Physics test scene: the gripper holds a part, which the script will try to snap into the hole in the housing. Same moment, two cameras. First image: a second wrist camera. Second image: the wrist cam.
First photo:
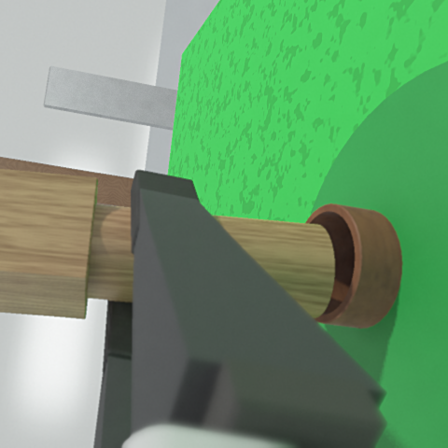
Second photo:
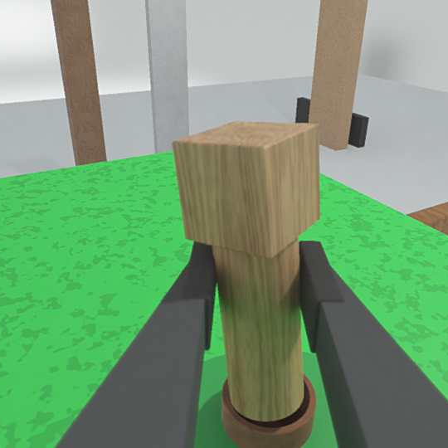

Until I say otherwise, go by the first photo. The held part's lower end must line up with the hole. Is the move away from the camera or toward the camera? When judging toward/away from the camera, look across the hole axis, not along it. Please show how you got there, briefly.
The first photo: tip at (313,270), hole at (322,262)
The second photo: tip at (266,392), hole at (268,392)
Let g be the gap along the axis, d the offset away from the first photo's camera, and s the offset downward in the first photo
s ≈ 3.0 mm
In the first photo it looks 2.4 mm out along the axis: 0.86 g + 0.52 d - 0.01 s = 2.4
In the second photo it looks -1.0 mm across the axis (right is positive): -0.55 d - 0.83 s = -1.0
Solving: g = 4.5 mm, d = -2.7 mm
Answer: away
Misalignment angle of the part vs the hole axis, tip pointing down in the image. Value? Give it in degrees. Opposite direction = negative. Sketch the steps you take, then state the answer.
Tip at (313,270)
50 mm back along its center line: (157,256)
If it were straight, that would be at (162,248)
The difference has a component of 8.8 px down in the image
At about 3.24 px/mm, that's 8.8 / 3.24 = 2.7 mm
Its back end leans asin(2.7 / 50) = 3° that way, so its tip points up in the image
Answer: -3
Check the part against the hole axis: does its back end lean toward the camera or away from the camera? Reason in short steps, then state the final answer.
Tip at (313,270)
50 mm back along its center line: (157,256)
If it were straight, that would be at (162,248)
The difference has a component of 5.1 px away from the camera
At about 0.77 px/mm, that's 5.1 / 0.77 = 6.6 mm
Its back end leans asin(6.6 / 50) = 8° that way, so its tip points toward the camera
Answer: away
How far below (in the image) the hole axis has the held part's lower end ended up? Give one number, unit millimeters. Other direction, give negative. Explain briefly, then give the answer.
Tip at (313,270), hole at (322,262)
Gap along the axis ≈ 4.5 mm
Pushed straight in, it lands at (326,272)
Its miss has a component of 9.5 px down in the image
Scale that way ≈ 3.11 px/mm
Offset = 9.5 / 3.11 = 3.1 mm
Answer: 3.1
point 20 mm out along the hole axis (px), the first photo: (265,253)
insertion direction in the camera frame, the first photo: [0.98, 0.15, 0.15]
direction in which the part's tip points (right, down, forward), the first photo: [1.00, 0.09, 0.02]
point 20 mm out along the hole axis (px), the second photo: (271,356)
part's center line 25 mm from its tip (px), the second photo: (262,340)
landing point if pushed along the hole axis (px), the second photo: (265,400)
